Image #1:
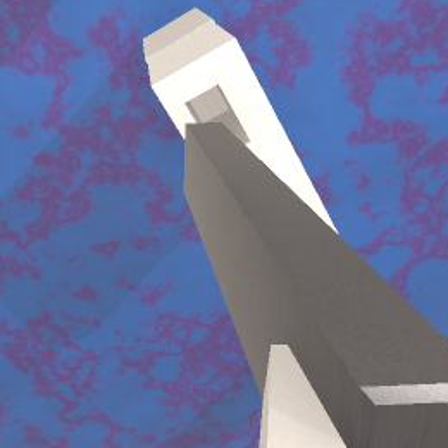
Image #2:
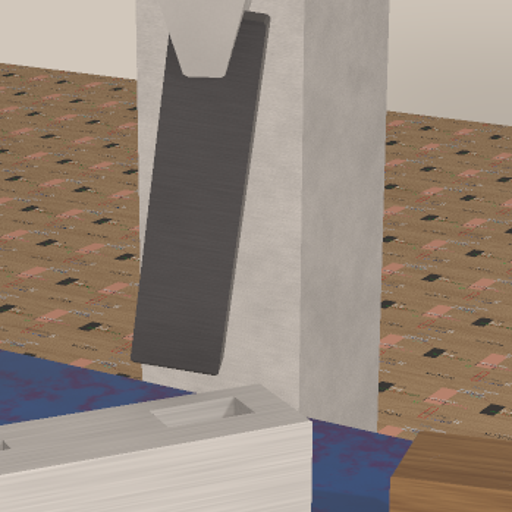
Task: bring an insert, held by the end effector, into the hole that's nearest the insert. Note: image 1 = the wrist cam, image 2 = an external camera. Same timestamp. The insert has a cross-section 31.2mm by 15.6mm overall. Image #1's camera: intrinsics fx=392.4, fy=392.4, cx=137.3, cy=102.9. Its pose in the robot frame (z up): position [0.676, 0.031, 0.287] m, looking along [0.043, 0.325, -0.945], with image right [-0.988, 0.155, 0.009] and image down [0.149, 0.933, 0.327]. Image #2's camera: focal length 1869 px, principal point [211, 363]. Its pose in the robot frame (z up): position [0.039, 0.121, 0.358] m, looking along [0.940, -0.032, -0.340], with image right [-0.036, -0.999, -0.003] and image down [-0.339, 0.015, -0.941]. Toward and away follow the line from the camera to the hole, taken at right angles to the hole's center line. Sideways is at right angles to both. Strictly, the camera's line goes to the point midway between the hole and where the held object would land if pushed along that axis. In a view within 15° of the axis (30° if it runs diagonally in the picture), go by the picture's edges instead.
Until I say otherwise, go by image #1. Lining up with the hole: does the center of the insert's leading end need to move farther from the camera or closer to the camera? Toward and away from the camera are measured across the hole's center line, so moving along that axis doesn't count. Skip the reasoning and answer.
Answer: closer

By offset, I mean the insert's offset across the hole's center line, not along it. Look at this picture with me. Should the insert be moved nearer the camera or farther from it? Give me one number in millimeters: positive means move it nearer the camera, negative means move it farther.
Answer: +5.1 mm

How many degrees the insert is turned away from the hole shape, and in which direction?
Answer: 31° clockwise

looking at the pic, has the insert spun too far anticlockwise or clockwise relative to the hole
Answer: clockwise

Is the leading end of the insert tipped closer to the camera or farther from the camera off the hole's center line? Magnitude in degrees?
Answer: 6° farther

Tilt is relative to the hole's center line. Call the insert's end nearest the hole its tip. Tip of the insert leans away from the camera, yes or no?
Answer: Yes

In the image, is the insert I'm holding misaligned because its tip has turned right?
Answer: No

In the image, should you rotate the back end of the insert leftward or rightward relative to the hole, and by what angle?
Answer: Leftward, 5°

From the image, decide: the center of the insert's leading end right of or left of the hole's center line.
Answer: left

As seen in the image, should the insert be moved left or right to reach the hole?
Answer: Right

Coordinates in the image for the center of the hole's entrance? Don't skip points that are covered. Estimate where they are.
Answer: [218, 122]

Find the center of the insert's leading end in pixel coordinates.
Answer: [201, 157]

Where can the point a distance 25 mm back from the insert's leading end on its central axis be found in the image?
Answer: [215, 179]

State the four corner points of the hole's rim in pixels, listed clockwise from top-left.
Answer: [184, 103], [218, 83], [250, 141], [217, 159]

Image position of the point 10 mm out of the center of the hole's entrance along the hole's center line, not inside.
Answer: [222, 131]

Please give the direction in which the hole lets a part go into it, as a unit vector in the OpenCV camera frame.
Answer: [-0.01, -0.33, 0.94]

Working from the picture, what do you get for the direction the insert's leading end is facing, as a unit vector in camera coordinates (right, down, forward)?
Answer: [-0.05, -0.20, 0.98]

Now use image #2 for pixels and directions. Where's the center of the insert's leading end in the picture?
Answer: [176, 362]

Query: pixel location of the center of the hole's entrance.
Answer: [201, 411]

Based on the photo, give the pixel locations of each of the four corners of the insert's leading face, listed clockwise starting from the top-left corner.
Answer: [139, 348], [219, 361], [214, 375], [133, 362]

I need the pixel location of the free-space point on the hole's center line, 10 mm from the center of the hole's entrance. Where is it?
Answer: [201, 384]

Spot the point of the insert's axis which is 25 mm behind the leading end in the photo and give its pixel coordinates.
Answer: [185, 296]

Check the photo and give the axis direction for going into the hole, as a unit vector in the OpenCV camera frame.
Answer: [0.00, 0.94, 0.34]

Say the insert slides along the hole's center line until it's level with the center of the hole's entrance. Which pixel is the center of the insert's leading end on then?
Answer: [177, 400]

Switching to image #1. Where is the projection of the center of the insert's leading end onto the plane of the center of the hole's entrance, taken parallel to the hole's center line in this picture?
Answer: [196, 142]
